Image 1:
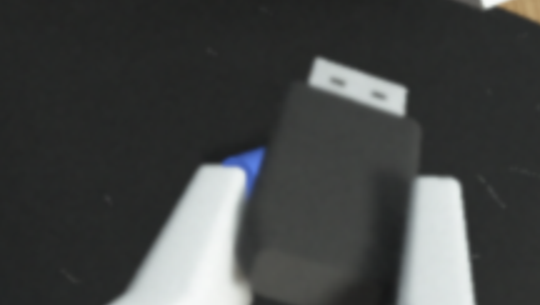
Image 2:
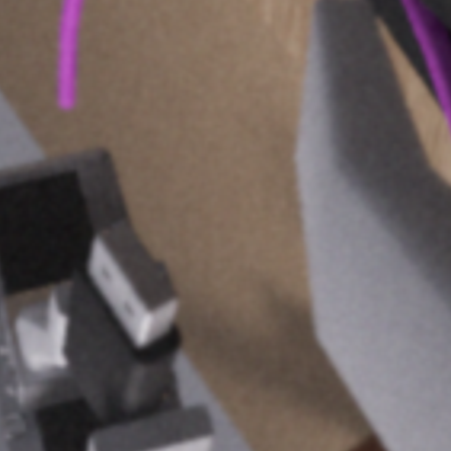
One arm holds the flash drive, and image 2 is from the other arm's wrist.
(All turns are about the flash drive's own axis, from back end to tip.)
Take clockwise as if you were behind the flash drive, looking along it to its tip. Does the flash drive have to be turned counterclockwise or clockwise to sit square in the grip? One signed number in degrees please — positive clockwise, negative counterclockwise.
-17

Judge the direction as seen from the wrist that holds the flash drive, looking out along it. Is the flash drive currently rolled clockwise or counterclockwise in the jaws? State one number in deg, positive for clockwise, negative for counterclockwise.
17
